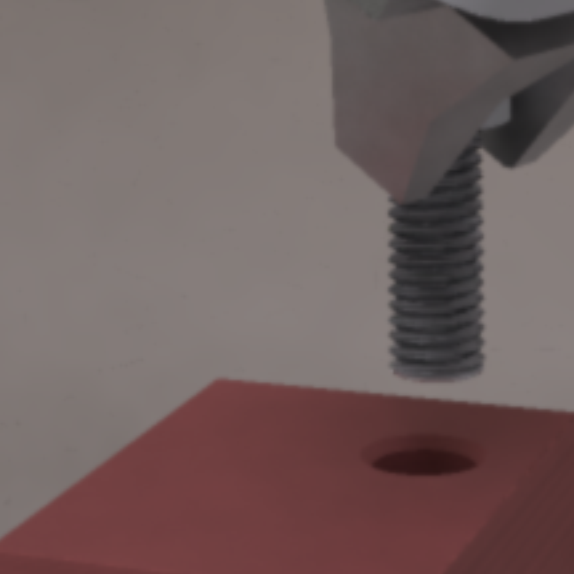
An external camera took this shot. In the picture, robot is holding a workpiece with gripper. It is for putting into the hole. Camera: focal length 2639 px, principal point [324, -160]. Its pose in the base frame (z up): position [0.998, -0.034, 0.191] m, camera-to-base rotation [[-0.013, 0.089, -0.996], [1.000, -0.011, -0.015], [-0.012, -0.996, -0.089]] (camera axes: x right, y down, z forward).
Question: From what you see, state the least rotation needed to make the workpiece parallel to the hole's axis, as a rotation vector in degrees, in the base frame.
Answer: [0, 0, 0]

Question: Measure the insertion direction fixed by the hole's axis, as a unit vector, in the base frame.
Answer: [0.00, 0.00, -1.00]

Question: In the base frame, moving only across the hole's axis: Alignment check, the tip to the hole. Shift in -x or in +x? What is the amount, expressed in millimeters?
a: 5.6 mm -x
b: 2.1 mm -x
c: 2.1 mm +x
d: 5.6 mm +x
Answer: b

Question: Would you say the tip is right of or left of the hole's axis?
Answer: Right

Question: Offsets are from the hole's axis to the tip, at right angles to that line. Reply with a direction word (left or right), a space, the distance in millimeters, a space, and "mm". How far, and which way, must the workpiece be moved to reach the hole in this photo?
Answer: left 2.3 mm

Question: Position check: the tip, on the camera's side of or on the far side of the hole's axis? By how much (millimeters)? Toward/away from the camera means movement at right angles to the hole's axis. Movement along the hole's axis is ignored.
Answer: 2.1 mm to the camera's side

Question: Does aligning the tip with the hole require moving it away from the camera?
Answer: Yes
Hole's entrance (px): [423, 454]
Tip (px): [436, 370]
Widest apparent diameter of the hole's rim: 104 px
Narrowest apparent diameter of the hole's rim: 33 px
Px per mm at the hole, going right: 6.0
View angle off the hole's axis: 72 degrees
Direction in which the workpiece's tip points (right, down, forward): [0.01, 1.00, 0.09]
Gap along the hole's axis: 15.0 mm
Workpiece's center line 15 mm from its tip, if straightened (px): [436, 280]
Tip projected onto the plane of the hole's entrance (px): [437, 458]
